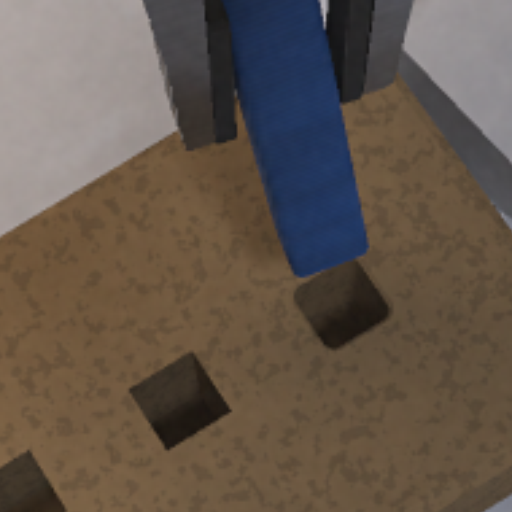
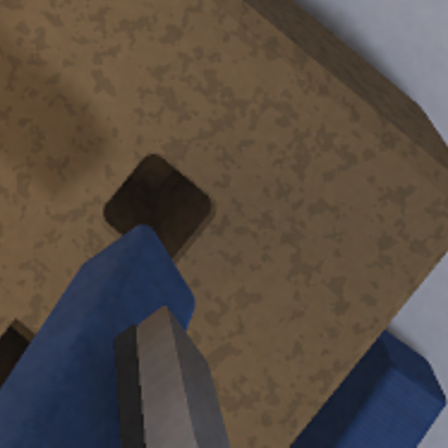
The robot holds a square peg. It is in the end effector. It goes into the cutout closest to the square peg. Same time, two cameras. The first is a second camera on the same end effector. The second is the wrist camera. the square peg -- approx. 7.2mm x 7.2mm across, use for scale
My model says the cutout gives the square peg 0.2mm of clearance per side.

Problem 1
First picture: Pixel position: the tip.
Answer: (321, 238)
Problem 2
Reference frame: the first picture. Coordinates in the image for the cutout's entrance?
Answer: (341, 301)
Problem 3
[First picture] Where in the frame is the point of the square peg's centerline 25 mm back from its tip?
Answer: (270, 28)
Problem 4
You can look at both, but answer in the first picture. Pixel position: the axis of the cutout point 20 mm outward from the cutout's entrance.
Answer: (352, 211)
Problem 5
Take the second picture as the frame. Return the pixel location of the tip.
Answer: (137, 287)
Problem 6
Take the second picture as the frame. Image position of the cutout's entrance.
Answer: (157, 211)
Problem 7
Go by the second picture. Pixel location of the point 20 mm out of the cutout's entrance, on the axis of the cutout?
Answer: (179, 353)
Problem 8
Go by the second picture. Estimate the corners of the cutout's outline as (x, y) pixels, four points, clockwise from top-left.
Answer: (151, 150), (218, 205), (163, 272), (97, 217)
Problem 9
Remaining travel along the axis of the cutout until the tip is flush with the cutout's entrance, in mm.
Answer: 12 mm
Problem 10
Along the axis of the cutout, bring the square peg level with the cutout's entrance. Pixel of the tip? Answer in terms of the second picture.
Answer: (128, 207)
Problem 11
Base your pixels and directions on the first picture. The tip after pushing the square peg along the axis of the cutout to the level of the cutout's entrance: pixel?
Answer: (318, 291)
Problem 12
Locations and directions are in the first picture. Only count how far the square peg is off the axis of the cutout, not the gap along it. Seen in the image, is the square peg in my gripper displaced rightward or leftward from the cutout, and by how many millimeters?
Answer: Leftward, 2 mm
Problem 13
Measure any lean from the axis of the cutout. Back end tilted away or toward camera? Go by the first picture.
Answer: away
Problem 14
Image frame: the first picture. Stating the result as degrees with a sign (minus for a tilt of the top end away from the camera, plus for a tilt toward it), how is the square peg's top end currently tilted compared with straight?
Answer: -12.9°
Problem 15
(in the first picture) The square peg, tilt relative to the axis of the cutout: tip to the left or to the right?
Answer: Right
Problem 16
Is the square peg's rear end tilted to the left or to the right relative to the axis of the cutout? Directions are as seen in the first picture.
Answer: Left
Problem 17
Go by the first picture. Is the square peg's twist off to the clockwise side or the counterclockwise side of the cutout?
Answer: clockwise
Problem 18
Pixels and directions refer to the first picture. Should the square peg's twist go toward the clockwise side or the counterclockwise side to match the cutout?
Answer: counterclockwise
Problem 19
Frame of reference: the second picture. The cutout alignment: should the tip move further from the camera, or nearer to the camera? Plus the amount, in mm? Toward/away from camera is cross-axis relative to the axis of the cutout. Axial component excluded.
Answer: Further, 1 mm
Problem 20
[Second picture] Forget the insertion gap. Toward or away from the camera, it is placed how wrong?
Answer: Too much toward the camera
